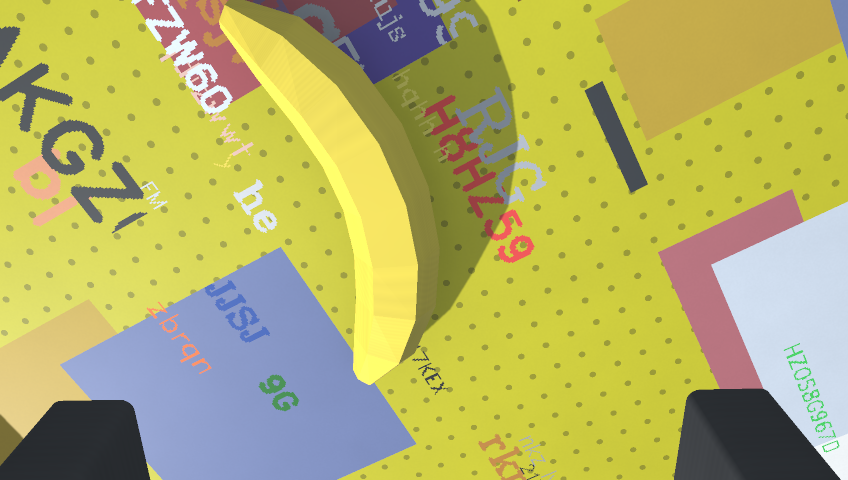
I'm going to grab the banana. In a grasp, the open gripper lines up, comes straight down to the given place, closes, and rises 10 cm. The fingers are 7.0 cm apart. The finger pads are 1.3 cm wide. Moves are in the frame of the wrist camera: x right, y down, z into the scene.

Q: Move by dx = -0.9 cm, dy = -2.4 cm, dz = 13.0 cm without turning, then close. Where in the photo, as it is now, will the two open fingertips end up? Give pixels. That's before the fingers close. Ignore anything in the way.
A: (284, 249) and (496, 245)

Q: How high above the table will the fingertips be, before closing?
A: 0.7 cm

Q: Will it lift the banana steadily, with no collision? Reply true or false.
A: true

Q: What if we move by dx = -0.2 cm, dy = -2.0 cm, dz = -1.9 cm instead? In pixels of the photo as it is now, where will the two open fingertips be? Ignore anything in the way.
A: (46, 306) and (735, 293)

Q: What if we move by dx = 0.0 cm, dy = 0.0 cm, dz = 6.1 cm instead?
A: (260, 361) and (572, 355)

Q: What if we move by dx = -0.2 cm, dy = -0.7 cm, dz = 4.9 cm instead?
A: (233, 338) and (574, 332)
